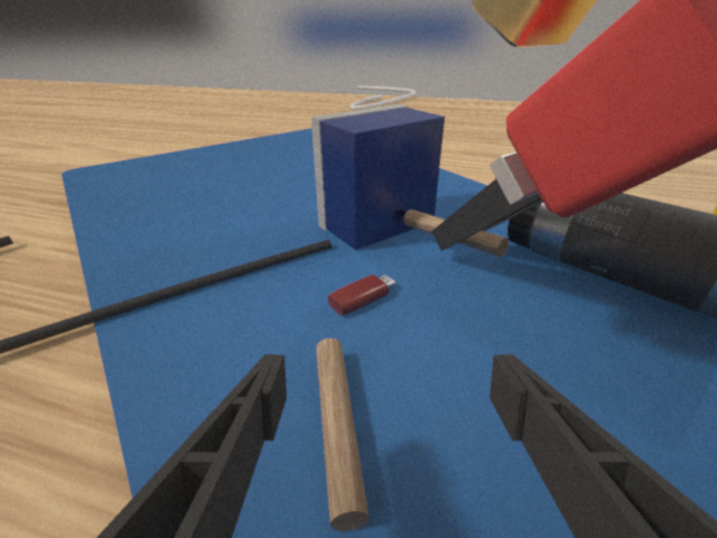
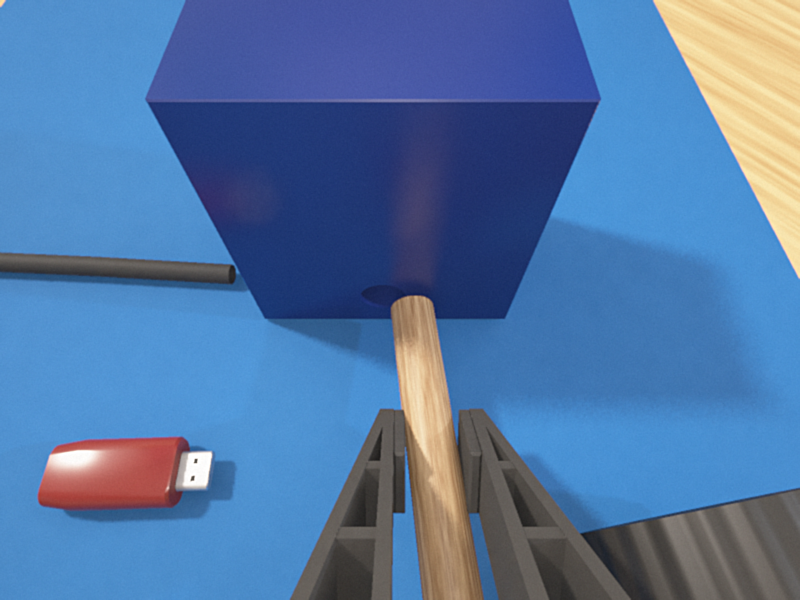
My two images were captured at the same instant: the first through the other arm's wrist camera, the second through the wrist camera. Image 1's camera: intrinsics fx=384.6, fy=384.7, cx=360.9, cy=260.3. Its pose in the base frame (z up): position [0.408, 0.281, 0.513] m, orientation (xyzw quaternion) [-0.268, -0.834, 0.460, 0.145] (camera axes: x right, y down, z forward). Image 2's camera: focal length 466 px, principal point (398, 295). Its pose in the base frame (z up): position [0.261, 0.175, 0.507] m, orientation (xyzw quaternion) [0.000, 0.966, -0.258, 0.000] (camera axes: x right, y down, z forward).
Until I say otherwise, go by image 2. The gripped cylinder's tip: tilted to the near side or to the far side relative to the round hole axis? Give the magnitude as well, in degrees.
far side, 6°

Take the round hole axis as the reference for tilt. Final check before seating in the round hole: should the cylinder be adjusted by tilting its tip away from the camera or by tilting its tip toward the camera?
It should be adjusted by tilting its tip 6° toward the camera.

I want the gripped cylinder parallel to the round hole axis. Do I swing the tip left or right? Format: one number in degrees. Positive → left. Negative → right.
-6

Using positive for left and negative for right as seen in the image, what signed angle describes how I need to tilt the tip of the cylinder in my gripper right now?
-6°

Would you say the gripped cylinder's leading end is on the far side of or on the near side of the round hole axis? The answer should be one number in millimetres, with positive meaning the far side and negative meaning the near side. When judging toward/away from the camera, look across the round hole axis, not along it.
0.9

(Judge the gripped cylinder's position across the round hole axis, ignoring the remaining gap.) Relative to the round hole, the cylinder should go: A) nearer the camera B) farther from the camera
A

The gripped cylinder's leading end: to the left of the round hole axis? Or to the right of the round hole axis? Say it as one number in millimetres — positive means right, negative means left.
7.0

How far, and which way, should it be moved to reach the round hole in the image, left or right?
7.0 mm left

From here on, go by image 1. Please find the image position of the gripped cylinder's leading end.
(409, 217)

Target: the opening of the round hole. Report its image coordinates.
(398, 217)

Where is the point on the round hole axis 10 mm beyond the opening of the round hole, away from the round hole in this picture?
(408, 223)

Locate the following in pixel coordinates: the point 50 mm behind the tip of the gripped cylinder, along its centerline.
(478, 239)

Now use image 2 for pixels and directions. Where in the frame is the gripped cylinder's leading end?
(411, 308)

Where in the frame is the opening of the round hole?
(383, 296)

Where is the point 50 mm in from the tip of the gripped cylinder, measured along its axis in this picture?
(443, 533)

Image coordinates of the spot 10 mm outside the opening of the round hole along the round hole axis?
(382, 333)

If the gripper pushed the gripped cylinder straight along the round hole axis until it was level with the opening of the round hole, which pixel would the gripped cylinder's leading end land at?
(411, 298)

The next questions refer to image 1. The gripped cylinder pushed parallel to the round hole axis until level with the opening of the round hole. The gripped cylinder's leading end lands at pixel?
(406, 216)

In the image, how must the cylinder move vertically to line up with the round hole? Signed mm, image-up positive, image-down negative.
-3.4 mm

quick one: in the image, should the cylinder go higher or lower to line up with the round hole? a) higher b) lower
b
